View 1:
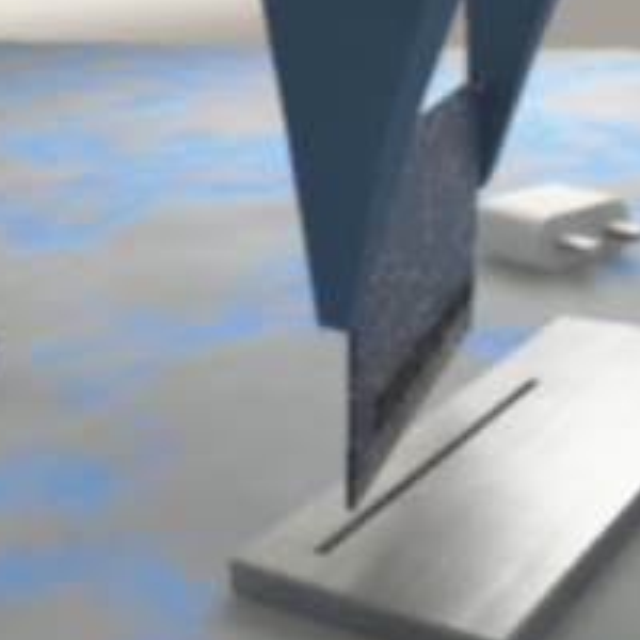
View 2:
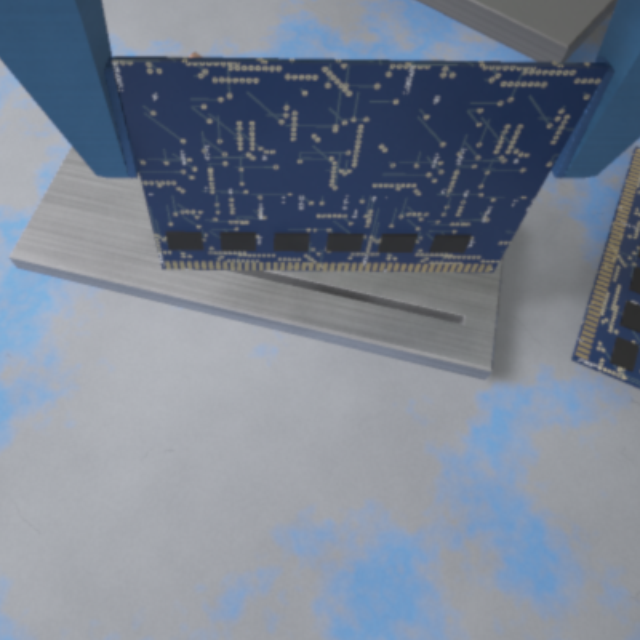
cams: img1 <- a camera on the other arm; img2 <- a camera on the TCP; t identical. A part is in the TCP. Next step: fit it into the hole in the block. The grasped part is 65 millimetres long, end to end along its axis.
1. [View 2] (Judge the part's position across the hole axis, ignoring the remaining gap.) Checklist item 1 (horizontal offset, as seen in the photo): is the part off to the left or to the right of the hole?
Right
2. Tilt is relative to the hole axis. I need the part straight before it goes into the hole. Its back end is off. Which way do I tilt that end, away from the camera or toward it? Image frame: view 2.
Toward the camera.
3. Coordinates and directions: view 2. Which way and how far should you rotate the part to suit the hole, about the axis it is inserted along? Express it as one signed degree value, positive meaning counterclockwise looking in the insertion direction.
-14.9°
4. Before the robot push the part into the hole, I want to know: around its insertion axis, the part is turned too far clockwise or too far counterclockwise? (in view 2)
Too far counterclockwise
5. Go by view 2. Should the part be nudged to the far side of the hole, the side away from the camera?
Yes
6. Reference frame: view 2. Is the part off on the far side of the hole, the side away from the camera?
No
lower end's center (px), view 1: [418, 405]
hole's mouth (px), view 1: [441, 455]
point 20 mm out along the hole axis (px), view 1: [436, 369]
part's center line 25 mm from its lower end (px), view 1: [422, 296]
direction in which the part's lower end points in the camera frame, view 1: [0.01, 0.96, 0.28]
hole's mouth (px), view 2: [308, 284]
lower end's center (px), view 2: [328, 269]
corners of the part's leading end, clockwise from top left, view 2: [171, 265], [483, 268], [484, 273], [170, 270]
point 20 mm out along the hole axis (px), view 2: [312, 247]
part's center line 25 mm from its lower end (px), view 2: [338, 207]
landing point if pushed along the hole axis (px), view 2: [324, 293]
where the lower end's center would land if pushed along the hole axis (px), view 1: [422, 463]
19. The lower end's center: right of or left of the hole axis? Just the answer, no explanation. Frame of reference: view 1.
left
